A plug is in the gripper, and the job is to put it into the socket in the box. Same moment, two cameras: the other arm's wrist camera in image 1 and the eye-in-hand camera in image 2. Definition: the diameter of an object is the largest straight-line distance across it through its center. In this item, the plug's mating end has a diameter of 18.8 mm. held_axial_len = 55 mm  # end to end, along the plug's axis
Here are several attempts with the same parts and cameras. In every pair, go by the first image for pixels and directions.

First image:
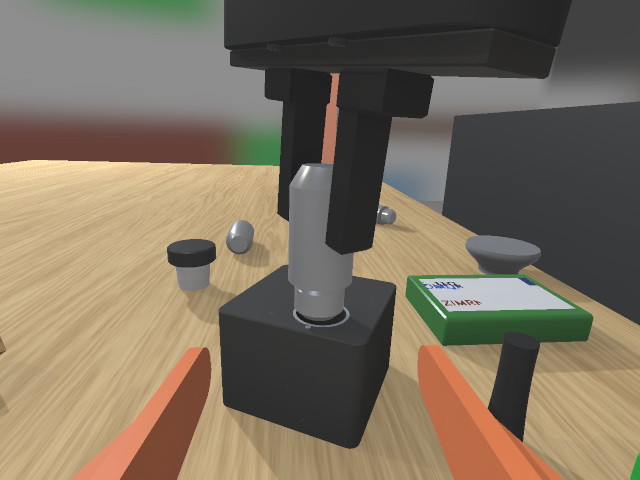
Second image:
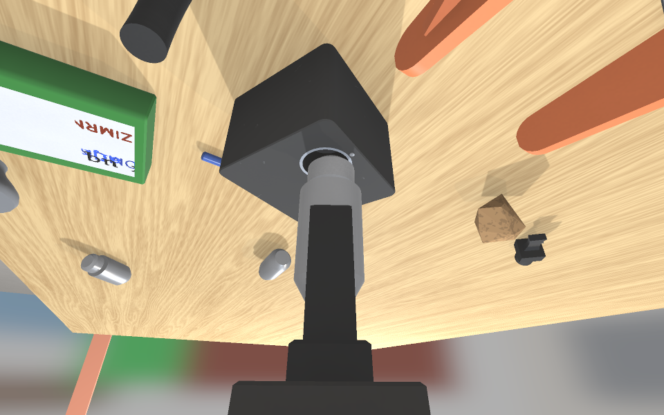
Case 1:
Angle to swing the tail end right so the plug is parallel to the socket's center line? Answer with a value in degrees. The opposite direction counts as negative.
-0.4

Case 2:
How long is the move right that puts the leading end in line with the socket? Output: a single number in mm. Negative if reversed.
+1

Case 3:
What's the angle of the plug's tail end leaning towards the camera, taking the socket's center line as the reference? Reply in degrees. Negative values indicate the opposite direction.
-0.4

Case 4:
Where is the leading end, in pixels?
[318, 312]

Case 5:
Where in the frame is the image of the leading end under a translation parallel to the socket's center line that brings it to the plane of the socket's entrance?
[318, 315]

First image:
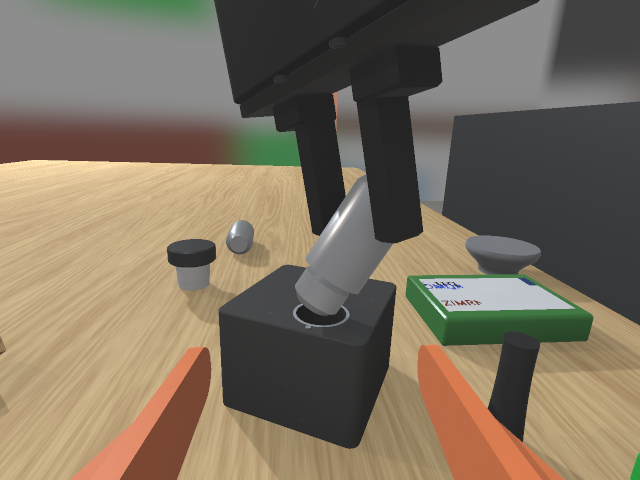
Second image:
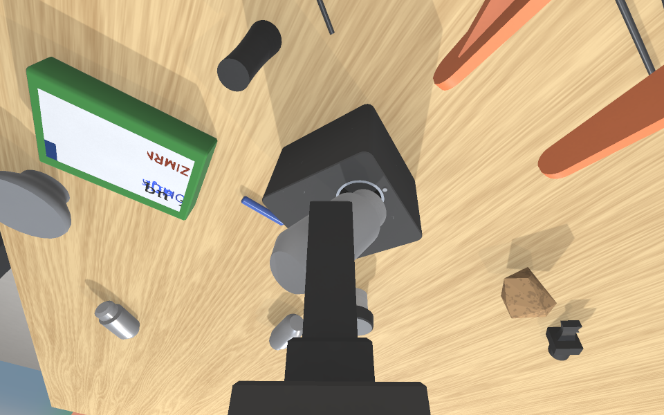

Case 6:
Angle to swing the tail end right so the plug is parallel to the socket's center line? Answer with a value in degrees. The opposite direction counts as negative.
-31.0

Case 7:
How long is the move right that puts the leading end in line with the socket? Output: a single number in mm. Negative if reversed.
+4

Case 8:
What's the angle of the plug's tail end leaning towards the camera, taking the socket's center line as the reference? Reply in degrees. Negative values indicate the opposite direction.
-5.2

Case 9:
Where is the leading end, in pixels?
[312, 304]

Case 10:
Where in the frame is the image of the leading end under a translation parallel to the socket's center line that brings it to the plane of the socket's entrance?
[311, 316]

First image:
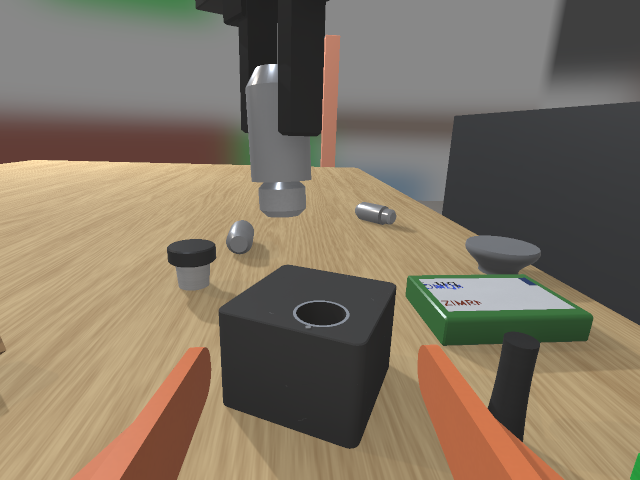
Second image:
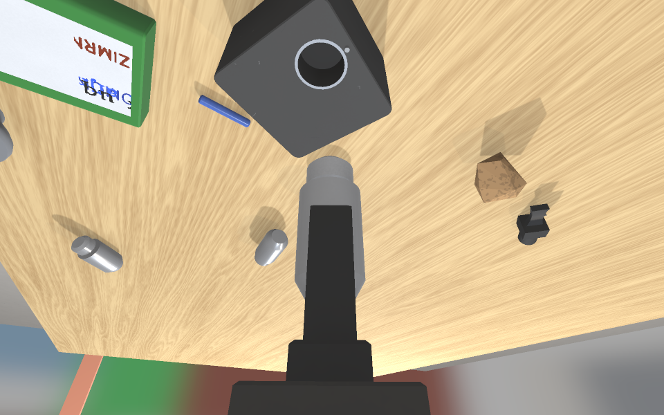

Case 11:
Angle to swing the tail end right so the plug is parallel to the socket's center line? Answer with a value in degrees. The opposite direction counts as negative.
+3.3

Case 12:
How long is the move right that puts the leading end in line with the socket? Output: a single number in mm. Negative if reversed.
+16

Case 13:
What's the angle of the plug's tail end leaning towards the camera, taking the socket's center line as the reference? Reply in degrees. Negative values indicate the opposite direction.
-4.3

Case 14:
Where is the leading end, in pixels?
[283, 215]

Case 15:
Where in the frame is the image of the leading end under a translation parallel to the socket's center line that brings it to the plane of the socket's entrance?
[283, 293]

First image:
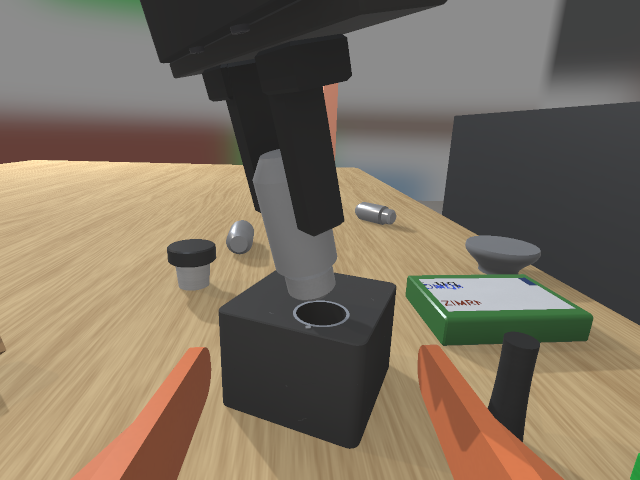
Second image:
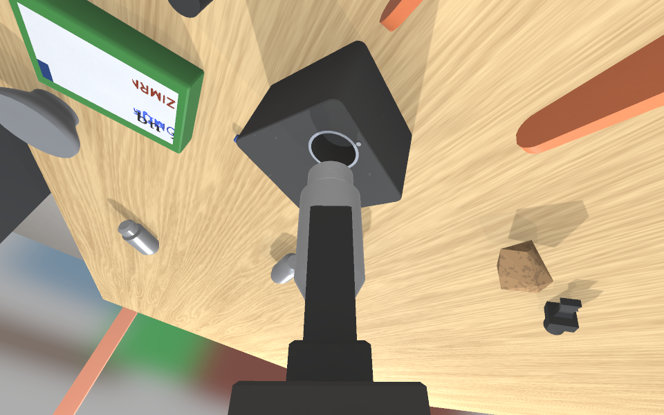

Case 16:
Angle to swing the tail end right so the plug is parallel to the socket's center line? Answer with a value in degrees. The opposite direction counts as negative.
+11.9

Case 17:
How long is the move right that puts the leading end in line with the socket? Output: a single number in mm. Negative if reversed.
+3

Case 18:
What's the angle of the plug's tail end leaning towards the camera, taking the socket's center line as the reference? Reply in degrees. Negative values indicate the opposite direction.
+8.4

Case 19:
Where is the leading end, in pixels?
[313, 291]

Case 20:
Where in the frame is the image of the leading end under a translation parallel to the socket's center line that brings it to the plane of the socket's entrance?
[312, 308]

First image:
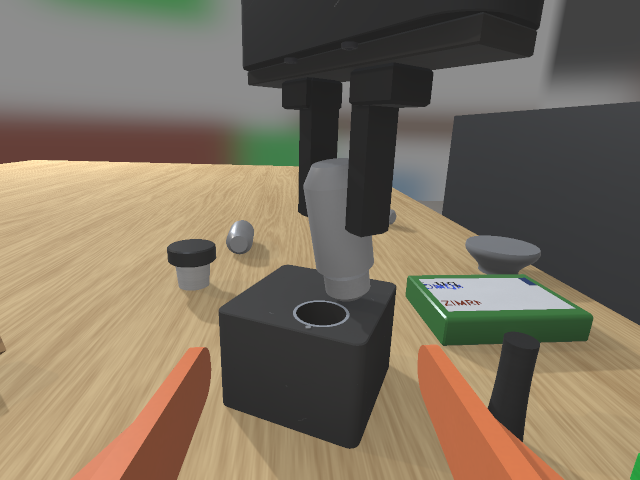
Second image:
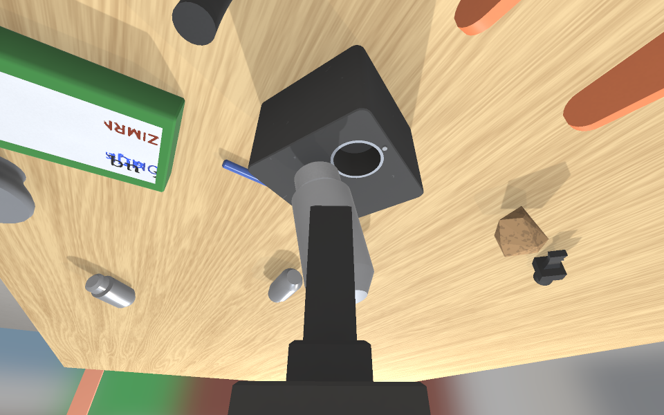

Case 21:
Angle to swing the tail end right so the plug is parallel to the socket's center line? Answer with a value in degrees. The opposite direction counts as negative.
+9.3

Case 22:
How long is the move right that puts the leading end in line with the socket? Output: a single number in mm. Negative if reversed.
-11

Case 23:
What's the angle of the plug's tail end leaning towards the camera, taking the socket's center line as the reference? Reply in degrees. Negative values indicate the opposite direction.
+6.9

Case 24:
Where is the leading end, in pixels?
[348, 293]

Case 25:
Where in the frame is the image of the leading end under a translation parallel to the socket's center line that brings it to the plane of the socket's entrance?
[348, 298]
